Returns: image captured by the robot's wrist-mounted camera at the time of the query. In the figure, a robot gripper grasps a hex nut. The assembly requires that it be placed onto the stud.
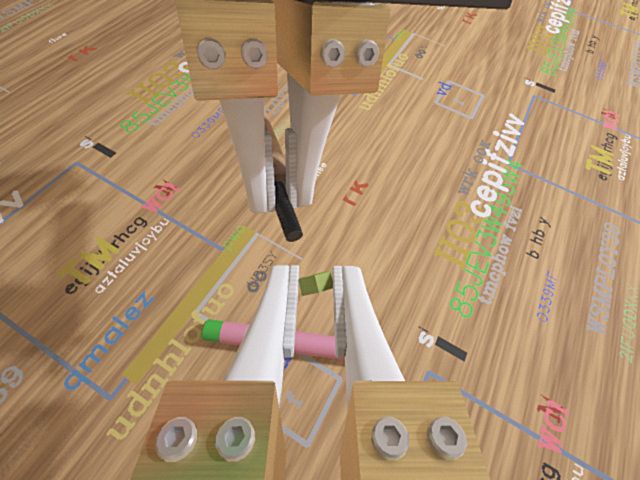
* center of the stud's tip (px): (294, 237)
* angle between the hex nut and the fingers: 46°
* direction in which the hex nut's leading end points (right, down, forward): [-0.24, -0.97, 0.10]
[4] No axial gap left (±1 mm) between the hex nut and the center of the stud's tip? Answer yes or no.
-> no
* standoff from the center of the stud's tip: 13.9 mm
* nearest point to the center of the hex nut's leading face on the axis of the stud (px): (308, 275)
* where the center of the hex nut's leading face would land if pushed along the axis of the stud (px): (299, 236)
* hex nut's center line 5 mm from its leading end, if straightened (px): (319, 289)
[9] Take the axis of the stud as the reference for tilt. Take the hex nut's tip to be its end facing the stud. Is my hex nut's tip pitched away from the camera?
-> No.
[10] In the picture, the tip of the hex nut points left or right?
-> right
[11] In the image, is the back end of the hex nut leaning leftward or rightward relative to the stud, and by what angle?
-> Leftward, 7°
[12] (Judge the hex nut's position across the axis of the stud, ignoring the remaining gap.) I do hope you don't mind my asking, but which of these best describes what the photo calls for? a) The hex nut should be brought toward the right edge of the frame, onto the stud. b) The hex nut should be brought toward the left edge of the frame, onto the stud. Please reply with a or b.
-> b
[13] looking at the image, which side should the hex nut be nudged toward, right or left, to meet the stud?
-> left
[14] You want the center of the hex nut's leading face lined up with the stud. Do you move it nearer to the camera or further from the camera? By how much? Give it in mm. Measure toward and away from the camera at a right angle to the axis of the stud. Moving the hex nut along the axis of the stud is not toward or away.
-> nearer, 0.6 mm
